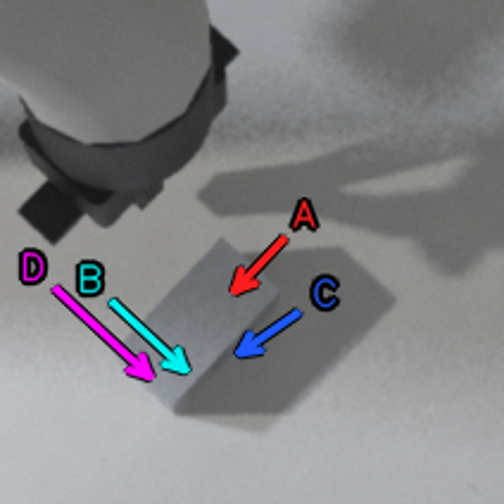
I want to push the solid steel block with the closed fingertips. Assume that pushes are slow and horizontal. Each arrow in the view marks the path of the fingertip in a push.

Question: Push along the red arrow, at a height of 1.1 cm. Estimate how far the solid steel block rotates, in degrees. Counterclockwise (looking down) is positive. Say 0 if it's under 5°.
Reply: 0
